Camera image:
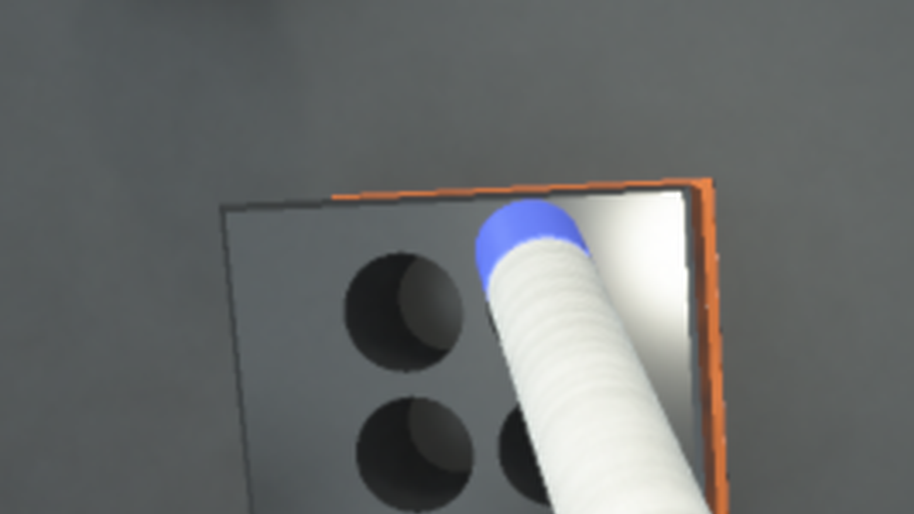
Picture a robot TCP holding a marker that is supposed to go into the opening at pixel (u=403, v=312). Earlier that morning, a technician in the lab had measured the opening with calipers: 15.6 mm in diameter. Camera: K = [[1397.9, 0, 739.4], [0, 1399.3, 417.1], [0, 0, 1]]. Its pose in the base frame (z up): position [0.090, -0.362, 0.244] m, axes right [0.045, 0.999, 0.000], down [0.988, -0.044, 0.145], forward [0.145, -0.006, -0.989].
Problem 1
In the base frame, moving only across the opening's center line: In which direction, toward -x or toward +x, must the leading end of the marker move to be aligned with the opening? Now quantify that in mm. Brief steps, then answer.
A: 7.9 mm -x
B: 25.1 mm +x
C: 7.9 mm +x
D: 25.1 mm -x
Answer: Move to the right ≈ -16.8 mm, along [0.04, 1.00, 0.00]
Move toward the bottom of the picture ≈ 8.6 mm, along [1.00, -0.04, 0.00]
x: -16.8 × 0.04 + 8.6 × 1.0 = 7.9 mm
Answer: C
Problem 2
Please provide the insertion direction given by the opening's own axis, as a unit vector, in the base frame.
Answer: [0.00, 0.00, -1.00]
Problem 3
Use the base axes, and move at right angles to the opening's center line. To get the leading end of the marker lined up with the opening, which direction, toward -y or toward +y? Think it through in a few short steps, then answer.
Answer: Move to the right ≈ -16.8 mm, along [0.04, 1.00, 0.00]
Move toward the bottom of the picture ≈ 8.6 mm, along [1.00, -0.04, 0.00]
y: -16.8 × 1.0 + 8.6 × -0.04 = -17.1 mm
Answer: -y
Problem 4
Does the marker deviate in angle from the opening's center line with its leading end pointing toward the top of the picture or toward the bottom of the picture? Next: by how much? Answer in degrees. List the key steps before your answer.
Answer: Leading end at (527, 246)
50 mm back along its center line: (613, 467)
If it were straight, that would be at (445, 259)
The difference has a component of 215.7 px toward the bottom of the picture
At about 10.51 px/mm, that's 215.7 / 10.51 = 20.5 mm
Its tail end leans asin(20.5 / 50) = 24° that way, so its leading end points toward the top of the picture
Answer: Up, 24 degrees
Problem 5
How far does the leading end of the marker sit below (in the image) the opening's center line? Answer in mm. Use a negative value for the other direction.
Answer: -8.6
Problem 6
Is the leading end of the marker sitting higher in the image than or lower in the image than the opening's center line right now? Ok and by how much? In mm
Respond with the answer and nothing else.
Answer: Higher, 8.6 mm
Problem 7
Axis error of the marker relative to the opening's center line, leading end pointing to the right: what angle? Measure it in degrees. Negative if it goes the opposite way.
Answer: -17
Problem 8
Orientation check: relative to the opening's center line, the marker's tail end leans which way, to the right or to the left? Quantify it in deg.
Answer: Right, 17 degrees
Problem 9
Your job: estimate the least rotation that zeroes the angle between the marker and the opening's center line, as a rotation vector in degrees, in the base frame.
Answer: [16, -25, 0]
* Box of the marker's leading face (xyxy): [482, 204, 572, 287]
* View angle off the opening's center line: 14 degrees
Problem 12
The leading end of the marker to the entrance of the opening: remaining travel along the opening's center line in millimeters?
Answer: Unclear from nearly end-on: roughly 0 to 17 mm. A side view would settle it.
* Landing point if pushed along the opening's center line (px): (531, 245)
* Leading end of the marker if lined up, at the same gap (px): (397, 314)
